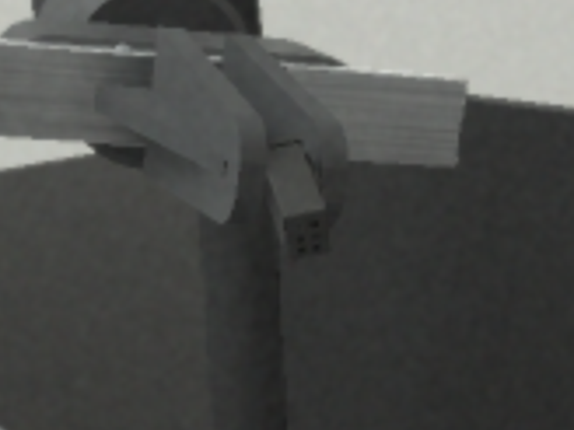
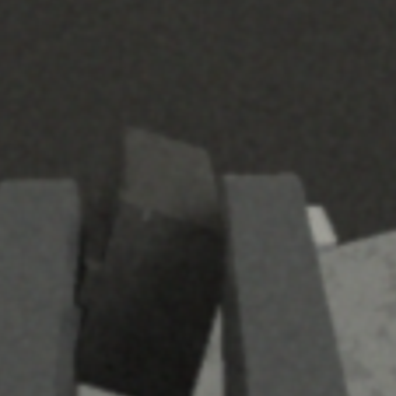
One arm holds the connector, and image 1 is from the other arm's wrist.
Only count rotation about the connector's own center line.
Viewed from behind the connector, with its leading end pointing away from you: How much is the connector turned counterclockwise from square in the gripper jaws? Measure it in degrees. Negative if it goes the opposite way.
-18.2
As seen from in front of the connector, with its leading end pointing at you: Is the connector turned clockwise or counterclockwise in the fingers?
Counterclockwise
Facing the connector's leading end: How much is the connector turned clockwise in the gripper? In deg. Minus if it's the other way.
-18.2
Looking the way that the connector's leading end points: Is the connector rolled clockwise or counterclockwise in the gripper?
Clockwise
